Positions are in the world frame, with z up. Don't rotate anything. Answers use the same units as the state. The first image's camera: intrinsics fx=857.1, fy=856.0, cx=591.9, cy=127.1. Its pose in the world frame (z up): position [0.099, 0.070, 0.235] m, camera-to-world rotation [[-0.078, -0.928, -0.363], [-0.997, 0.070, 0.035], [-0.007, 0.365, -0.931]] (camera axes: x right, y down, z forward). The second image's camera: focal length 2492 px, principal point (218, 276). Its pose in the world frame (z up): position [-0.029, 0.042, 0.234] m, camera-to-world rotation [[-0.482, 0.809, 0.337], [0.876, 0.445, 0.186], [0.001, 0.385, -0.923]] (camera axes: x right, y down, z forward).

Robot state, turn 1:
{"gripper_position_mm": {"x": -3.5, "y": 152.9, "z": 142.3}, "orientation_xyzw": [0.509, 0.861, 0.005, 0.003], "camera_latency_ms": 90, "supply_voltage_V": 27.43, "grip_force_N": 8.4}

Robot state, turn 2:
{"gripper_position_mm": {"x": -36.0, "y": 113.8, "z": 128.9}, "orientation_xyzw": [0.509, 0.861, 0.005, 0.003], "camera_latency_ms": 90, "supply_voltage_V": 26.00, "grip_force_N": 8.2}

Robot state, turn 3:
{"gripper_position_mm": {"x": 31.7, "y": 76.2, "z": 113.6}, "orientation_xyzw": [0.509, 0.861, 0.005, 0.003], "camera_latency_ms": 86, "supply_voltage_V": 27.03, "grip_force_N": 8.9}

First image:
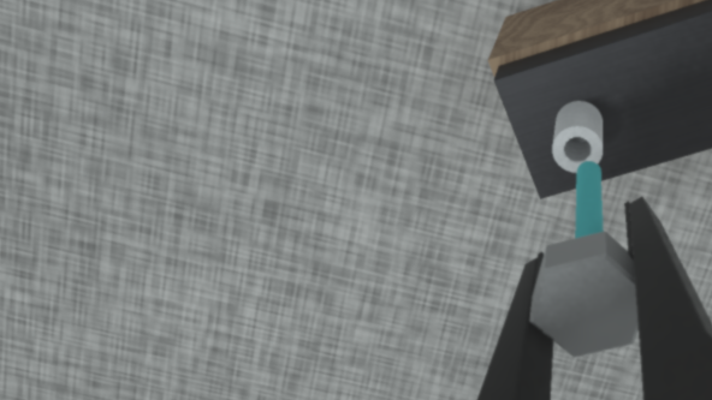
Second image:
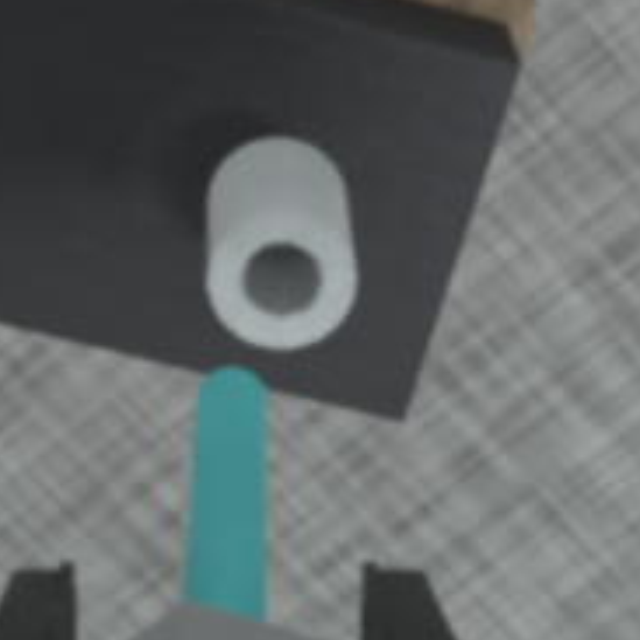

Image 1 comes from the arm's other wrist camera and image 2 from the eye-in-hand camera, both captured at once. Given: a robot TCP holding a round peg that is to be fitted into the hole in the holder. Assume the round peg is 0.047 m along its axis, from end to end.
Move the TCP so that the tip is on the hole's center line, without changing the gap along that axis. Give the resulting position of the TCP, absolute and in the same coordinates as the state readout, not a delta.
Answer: {"x": 29.0, "y": 79.0, "z": 113.6}
